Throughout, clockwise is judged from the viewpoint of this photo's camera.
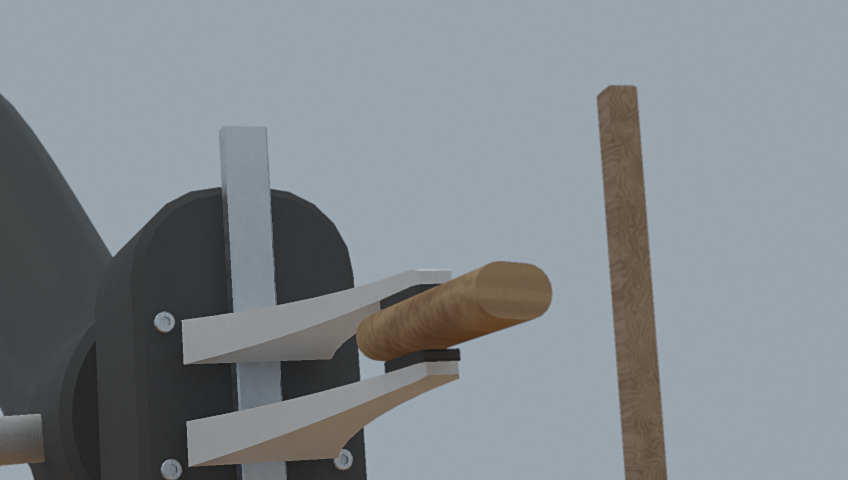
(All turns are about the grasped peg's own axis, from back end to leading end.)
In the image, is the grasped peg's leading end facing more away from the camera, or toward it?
toward
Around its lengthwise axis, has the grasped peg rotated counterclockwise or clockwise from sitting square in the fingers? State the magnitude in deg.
5 degrees clockwise
